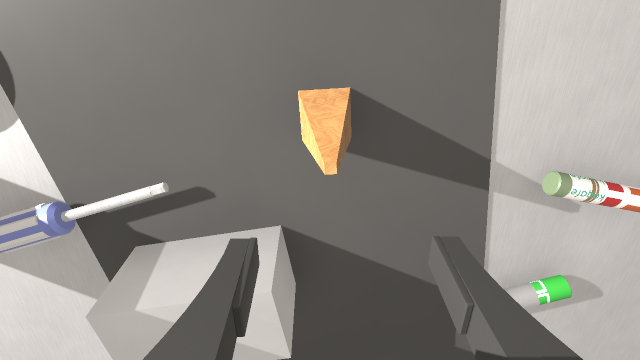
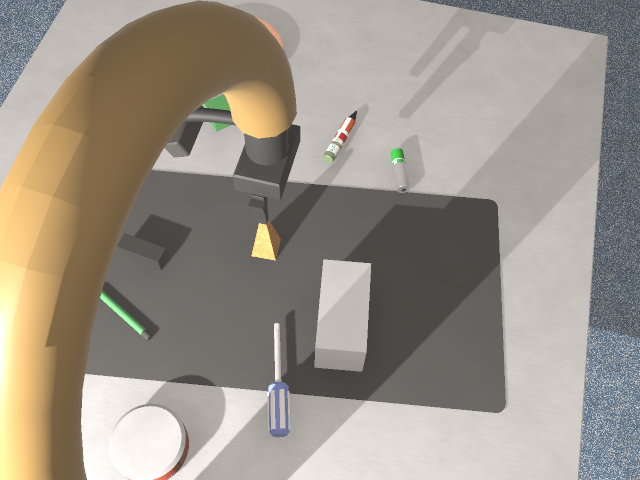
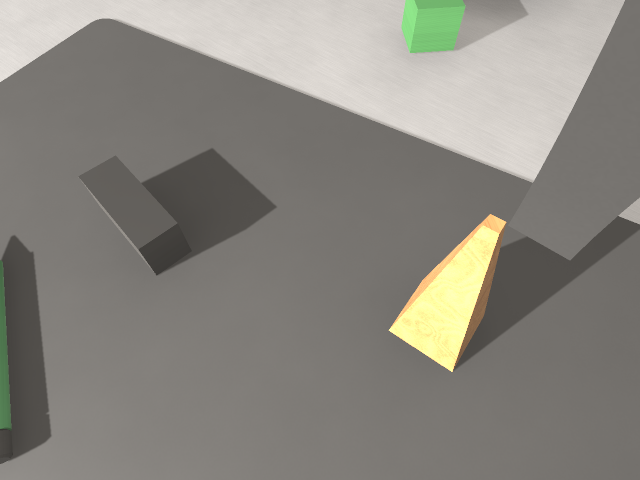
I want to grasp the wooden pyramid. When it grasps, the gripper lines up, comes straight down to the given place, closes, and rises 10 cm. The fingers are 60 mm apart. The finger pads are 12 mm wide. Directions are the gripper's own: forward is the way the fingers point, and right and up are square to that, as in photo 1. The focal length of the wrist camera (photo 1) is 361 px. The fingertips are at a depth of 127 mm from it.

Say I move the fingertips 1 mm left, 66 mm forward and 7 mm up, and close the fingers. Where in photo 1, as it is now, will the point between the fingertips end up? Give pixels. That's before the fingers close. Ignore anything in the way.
(333, 157)

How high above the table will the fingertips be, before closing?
60 mm

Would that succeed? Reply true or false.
true

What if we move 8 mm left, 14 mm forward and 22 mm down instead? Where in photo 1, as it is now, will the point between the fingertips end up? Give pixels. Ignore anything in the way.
(321, 271)

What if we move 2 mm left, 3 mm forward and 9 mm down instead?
(336, 265)

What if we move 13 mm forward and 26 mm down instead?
(340, 281)

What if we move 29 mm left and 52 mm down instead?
(271, 351)
